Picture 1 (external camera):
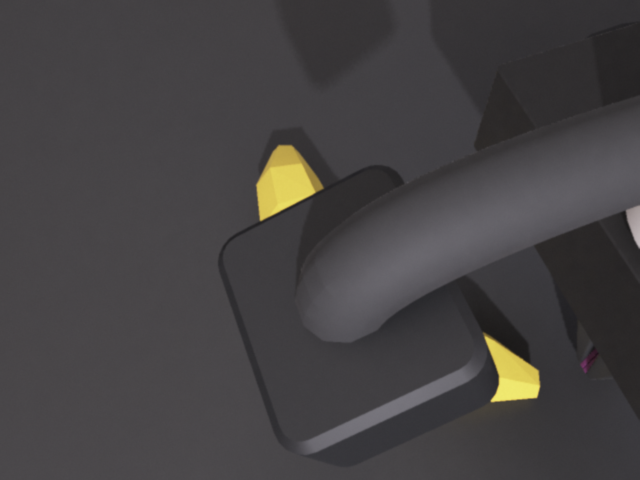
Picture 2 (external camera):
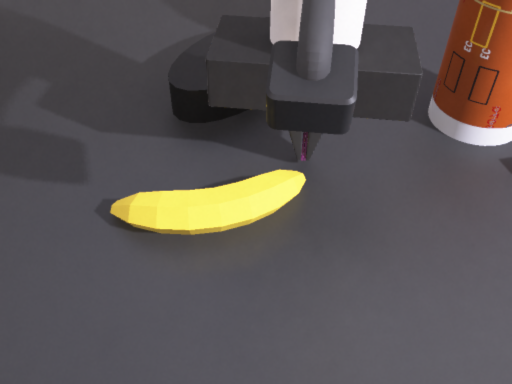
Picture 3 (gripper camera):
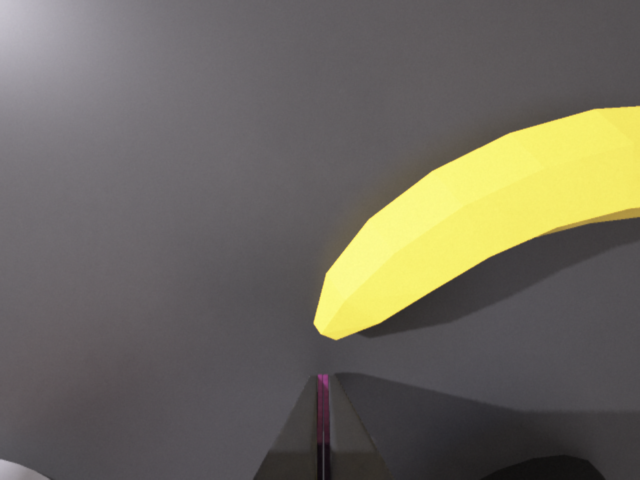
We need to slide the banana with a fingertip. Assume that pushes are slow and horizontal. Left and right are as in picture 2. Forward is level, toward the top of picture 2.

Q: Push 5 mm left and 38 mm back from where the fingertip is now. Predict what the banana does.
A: It slides, and turns clockwise by about 15° (seen from above).
